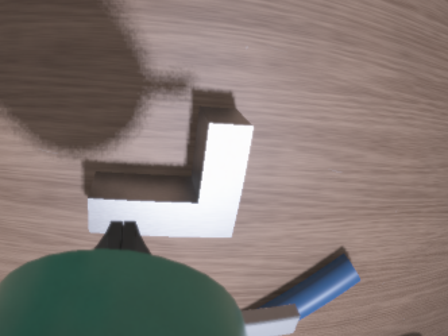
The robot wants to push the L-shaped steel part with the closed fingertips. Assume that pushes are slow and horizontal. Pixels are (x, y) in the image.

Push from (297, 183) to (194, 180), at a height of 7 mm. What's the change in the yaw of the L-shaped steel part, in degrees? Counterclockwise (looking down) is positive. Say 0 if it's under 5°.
0
